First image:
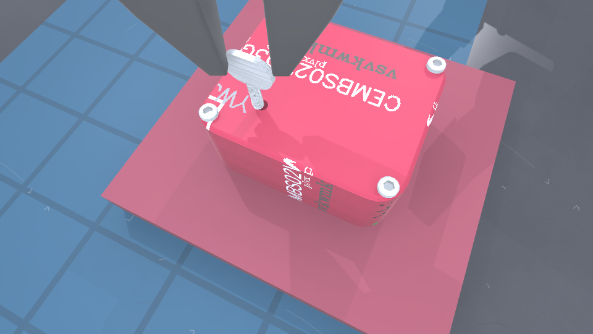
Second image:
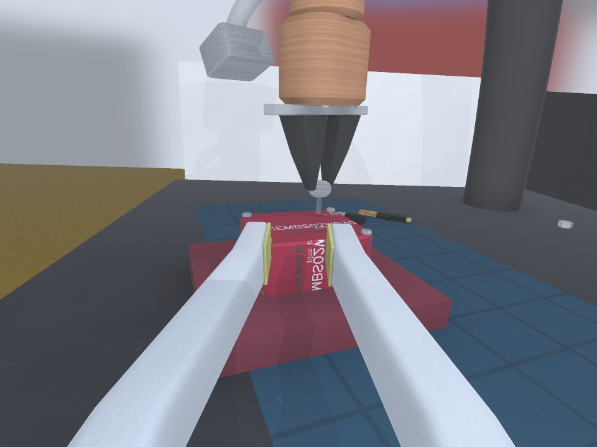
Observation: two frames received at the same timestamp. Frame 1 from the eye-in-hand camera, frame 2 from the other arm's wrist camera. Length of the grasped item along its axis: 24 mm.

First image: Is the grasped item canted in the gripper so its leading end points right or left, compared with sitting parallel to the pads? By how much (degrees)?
right, 4°

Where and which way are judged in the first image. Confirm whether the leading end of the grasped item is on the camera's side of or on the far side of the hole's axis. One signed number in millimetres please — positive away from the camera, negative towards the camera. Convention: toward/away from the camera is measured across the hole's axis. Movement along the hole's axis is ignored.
-1.0

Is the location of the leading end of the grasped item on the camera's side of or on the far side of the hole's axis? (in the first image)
camera's side
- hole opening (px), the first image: (261, 105)
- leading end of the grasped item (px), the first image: (258, 105)
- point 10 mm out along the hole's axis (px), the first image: (257, 86)
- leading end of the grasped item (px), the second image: (318, 213)
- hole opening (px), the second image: (318, 216)
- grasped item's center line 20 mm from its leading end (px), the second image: (320, 185)
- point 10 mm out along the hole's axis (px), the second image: (319, 202)
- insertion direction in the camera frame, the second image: [-0.04, 0.95, 0.30]
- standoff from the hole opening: 1.8 mm
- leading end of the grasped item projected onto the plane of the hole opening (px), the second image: (317, 215)
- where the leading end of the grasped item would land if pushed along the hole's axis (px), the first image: (259, 108)

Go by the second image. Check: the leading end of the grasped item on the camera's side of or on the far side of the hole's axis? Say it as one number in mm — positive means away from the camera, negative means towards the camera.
+1.4

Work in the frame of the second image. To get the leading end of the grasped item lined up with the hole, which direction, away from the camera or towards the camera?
towards
